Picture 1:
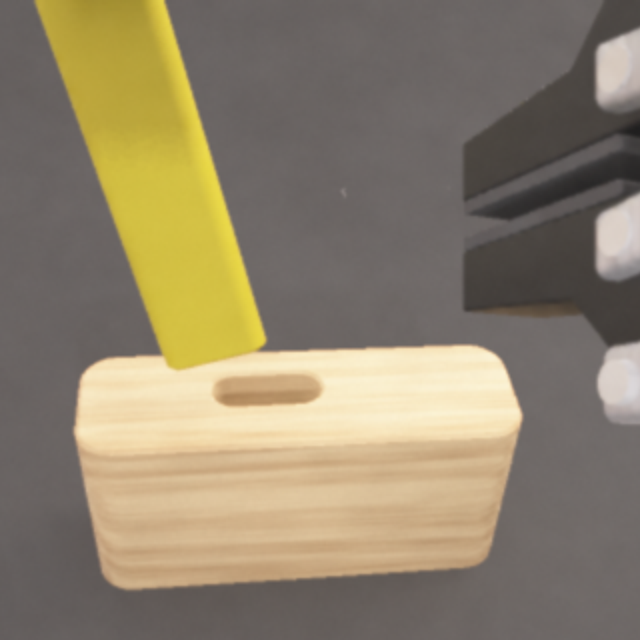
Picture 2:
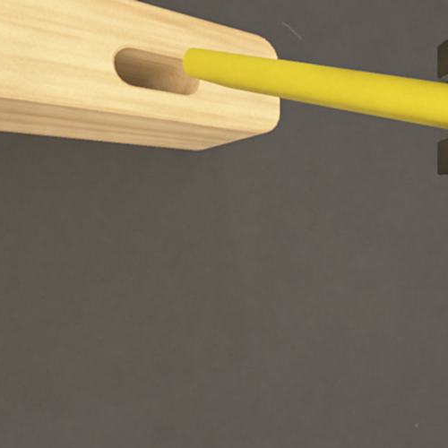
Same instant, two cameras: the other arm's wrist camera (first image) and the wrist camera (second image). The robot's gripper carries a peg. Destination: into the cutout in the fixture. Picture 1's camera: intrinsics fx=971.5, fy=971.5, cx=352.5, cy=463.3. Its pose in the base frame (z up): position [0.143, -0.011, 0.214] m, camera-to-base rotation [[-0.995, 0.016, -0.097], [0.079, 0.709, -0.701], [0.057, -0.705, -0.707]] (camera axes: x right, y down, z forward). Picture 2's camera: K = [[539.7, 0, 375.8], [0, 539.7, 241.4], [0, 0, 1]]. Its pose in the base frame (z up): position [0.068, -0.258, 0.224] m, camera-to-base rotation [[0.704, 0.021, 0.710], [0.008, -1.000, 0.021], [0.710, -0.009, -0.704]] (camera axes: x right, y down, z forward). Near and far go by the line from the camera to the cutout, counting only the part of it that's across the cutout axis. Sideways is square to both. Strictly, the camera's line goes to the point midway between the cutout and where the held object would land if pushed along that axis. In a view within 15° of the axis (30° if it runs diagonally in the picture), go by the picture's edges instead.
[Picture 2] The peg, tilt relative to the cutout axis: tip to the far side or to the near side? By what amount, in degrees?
3 degrees to the near side
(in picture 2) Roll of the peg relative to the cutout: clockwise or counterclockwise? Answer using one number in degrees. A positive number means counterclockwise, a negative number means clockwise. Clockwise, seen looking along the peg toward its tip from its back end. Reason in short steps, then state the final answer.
Across its tip, its midline runs from (210, 79) to (213, 58)
Matched to the cutout, that would run from (210, 79) to (213, 57)
So it's rolled about 2° clockwise
Answer: -2
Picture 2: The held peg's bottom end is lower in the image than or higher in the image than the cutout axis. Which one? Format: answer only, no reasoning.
Lower
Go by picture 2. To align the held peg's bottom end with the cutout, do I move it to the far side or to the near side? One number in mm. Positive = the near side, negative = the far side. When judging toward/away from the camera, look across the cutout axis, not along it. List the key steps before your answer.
Picture 2: tip at (211, 68), cutout at (160, 71)
Picture 1: tip at (217, 356), cutout at (266, 387)
Let g be the gap along the axis, d the offset away from picture 2's camera, and s the offset downward in picture 2
s ≈ 6.0 mm
In picture 2 it looks 14.4 mm out along the axis: 0.48 g + 0.88 d - 0.03 s = 14.4
In picture 1 it looks 7.6 mm out along the axis: 0.76 g - 0.39 d + 0.52 s = 7.6
Solving: g = 11.2 mm, d = 10.4 mm
Answer: 10.4
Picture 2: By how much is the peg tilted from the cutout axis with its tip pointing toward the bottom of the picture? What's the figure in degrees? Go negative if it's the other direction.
-22
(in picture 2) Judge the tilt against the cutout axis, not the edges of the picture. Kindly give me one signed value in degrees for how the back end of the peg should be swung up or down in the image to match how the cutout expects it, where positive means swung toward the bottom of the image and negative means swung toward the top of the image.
-22°
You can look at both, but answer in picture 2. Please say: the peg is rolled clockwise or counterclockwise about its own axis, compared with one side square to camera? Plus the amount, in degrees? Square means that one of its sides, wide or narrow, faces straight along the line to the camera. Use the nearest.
6 degrees clockwise
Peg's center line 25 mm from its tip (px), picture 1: (185, 259)
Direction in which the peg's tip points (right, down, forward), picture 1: [0.23, 0.84, 0.49]
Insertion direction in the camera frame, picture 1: [-0.06, 0.71, 0.71]
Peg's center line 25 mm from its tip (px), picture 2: (269, 78)
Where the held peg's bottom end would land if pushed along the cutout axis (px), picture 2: (195, 76)
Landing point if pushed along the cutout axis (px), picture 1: (219, 391)
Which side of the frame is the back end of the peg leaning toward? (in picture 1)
Left
